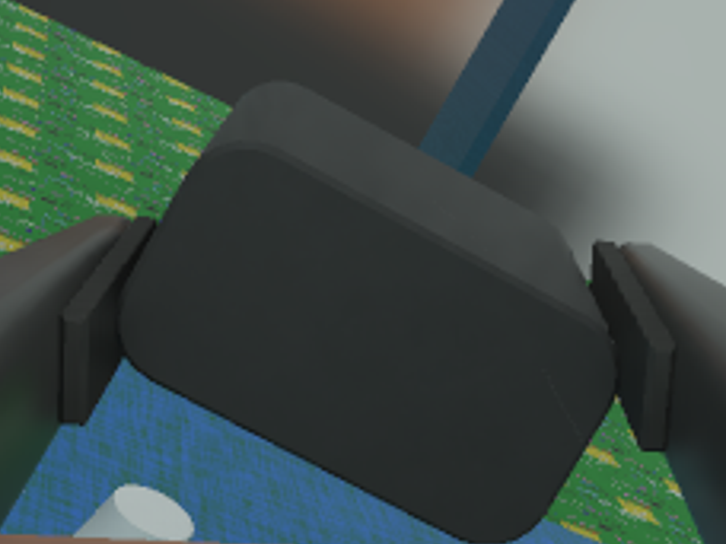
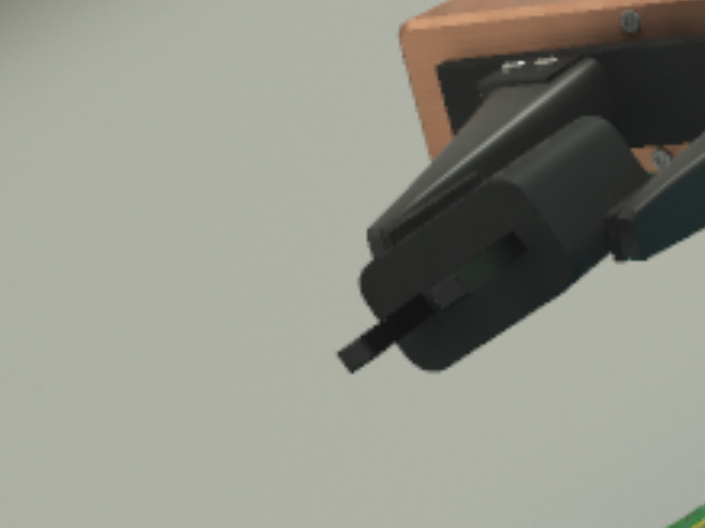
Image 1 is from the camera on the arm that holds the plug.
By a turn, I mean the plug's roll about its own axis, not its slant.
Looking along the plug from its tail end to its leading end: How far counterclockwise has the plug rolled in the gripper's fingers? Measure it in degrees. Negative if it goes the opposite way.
-26
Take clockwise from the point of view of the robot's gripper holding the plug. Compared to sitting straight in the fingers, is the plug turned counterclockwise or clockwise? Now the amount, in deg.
Clockwise, 26 deg
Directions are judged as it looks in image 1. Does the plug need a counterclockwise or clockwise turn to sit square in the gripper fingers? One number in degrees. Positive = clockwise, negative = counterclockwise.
-26
